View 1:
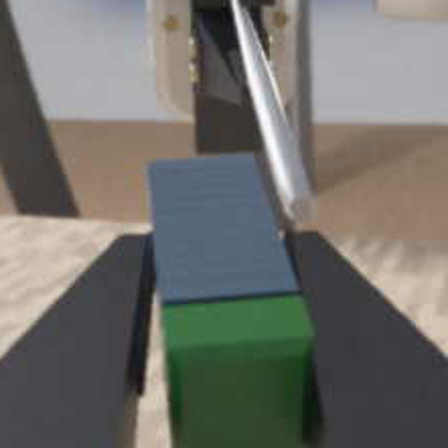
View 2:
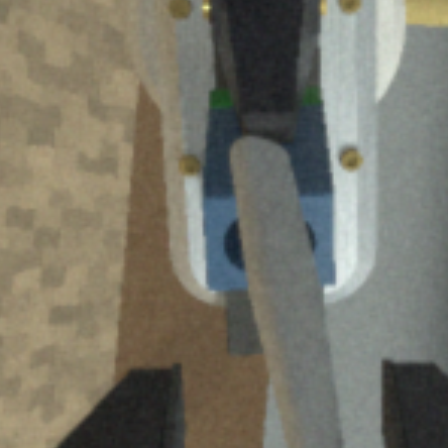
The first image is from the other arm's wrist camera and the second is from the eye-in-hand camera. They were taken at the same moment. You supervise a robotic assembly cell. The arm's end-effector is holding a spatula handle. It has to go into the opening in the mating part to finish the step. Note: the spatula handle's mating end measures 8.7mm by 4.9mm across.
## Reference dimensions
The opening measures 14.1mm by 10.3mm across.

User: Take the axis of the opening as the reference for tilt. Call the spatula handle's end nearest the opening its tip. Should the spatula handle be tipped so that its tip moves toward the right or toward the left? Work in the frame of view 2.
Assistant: Its tip should move toward the right.
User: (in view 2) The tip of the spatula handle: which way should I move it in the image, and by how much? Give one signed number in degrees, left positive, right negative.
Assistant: -4°
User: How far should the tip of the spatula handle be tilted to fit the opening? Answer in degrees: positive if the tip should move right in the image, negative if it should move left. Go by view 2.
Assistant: +4°
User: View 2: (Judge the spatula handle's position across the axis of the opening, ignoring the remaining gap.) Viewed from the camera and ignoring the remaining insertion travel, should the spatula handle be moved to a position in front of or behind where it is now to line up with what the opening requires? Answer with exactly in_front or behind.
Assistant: behind
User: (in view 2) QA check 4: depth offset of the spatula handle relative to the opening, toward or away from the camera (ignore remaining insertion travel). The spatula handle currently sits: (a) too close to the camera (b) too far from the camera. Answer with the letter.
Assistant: a
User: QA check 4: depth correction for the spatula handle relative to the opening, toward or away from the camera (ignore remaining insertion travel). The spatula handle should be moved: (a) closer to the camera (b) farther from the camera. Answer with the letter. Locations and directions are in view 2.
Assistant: b
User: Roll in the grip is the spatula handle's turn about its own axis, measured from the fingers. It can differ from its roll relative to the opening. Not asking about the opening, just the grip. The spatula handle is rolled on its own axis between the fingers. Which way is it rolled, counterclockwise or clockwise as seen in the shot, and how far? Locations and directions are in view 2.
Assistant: Clockwise, 19°
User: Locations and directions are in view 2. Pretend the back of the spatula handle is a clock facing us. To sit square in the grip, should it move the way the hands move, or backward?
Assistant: It should move backward, 19°.
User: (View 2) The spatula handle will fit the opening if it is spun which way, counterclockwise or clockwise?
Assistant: counterclockwise
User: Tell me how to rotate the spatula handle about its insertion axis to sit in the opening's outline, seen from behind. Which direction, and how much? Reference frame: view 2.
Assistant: Counterclockwise, 19 degrees
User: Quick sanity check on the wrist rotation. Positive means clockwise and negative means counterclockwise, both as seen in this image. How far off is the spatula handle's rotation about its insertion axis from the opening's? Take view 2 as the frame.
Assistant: 19°
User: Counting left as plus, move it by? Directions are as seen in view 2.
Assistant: -1.6 mm
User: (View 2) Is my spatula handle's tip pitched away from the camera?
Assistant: Yes.
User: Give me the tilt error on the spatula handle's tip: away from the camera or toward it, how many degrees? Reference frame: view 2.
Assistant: Away from the camera, 2°
